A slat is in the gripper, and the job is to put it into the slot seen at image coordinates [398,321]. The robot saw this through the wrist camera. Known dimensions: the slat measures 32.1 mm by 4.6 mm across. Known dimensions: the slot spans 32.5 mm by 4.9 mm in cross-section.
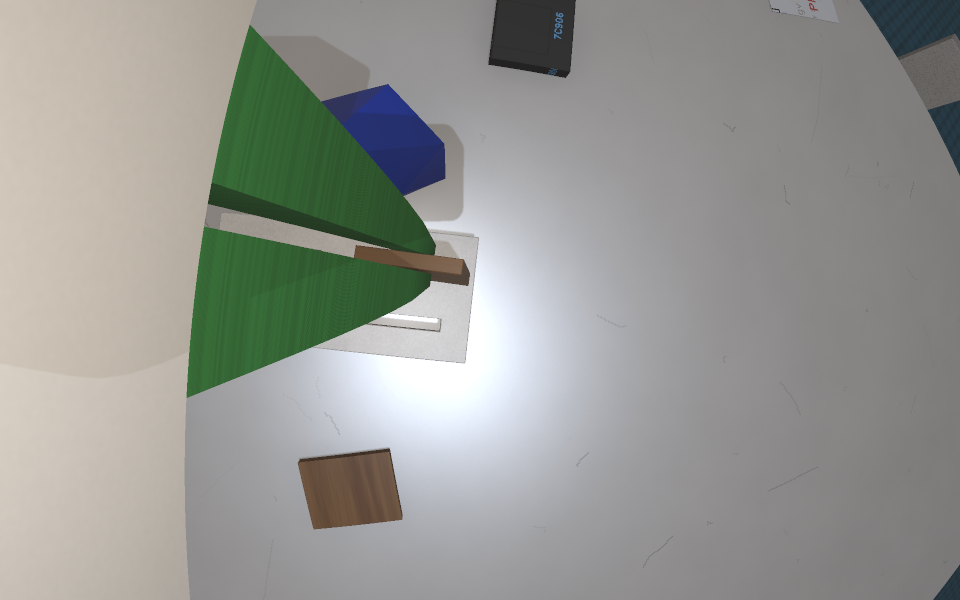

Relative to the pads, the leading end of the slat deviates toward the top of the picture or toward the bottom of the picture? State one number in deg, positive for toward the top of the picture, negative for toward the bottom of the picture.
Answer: -4
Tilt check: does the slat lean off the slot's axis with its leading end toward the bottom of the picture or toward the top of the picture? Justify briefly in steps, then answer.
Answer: Leading end at [425, 273]
30 mm back along its center line: [412, 263]
If it were straight, that would be at [426, 272]
The difference has a component of 8.6 px toward the top of the picture
At about 3.26 px/mm, that's 8.6 / 3.26 = 2.6 mm
Its back end leans asin(2.6 / 30) = 5° that way, so its leading end points toward the bottom of the picture
So: down
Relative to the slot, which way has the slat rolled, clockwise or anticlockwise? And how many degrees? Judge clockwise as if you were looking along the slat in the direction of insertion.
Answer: 2° clockwise
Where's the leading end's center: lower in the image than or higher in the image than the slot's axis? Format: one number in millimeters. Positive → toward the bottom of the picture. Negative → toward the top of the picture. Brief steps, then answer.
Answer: Leading end at [425, 273], slot at [398, 321]
Gap along the axis ≈ 11.0 mm
Pushed straight in, it lands at [425, 274]
Its miss has a component of 46.9 px toward the top of the picture
Scale that way ≈ 2.62 px/mm
Offset = 46.9 / 2.62 = 17.9 mm
So: -17.9
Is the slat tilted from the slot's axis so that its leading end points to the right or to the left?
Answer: right
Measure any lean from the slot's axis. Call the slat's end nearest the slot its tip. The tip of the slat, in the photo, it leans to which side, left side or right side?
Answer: right
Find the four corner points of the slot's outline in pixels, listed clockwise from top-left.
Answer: [357, 310], [441, 319], [439, 331], [356, 323]
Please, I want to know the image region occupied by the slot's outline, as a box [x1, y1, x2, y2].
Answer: [356, 310, 441, 331]
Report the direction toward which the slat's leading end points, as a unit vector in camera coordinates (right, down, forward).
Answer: [0.02, 0.04, 1.00]
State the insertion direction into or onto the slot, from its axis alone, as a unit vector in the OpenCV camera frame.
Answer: [-0.12, -0.04, 0.99]
